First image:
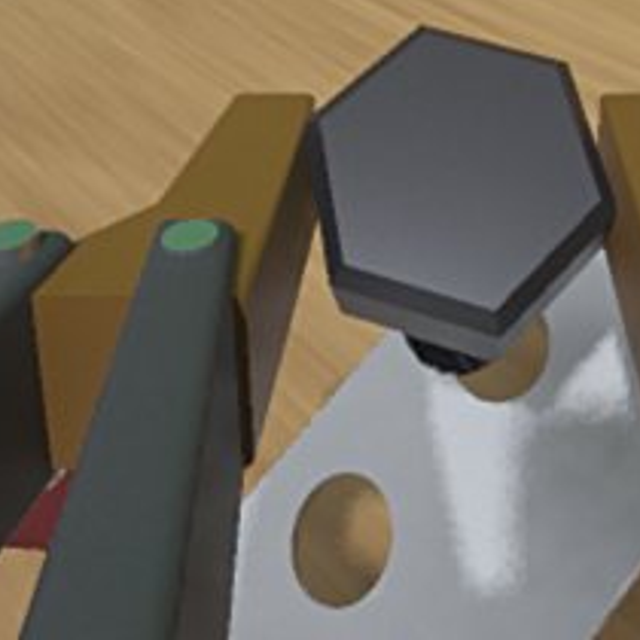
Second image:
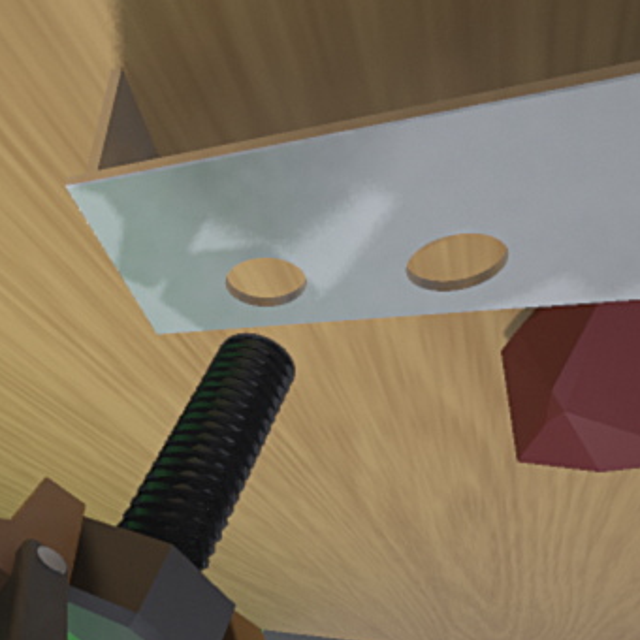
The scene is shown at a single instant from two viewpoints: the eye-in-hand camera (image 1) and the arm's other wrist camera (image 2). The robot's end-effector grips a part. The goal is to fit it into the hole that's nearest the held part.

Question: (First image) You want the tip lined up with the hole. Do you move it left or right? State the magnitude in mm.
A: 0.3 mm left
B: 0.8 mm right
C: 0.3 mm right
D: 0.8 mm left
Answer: D
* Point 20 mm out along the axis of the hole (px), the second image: (259, 351)

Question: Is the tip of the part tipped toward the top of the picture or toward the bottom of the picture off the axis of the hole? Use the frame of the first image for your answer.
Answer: Up

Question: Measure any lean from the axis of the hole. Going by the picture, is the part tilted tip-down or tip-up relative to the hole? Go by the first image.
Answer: tip-up
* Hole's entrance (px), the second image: (265, 283)
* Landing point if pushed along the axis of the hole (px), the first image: (502, 348)
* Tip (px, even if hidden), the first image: (456, 314)
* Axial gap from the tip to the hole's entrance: 23.8 mm
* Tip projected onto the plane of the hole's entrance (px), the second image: (264, 280)
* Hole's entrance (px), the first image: (498, 343)
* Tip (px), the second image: (257, 362)
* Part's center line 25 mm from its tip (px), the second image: (217, 438)

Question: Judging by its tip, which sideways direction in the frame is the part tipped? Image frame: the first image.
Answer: Left

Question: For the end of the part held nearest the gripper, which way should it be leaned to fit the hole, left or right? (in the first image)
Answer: left
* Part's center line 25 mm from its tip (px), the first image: (456, 277)
